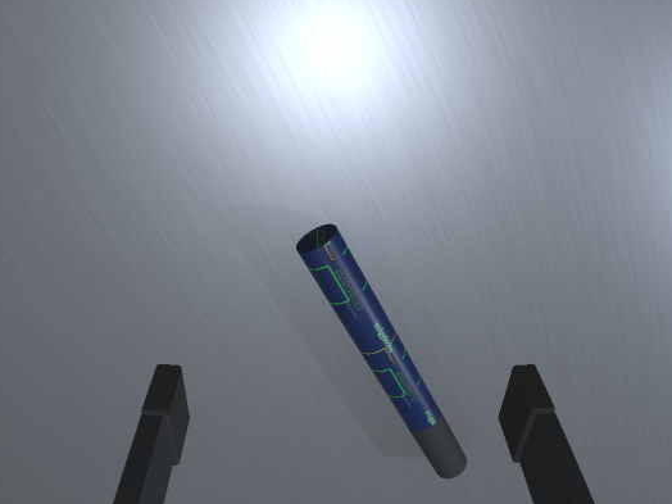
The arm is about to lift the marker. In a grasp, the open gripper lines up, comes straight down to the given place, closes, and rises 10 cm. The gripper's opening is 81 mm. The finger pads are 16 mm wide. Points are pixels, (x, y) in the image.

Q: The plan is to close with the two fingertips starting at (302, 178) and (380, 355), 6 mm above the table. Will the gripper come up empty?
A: Yes
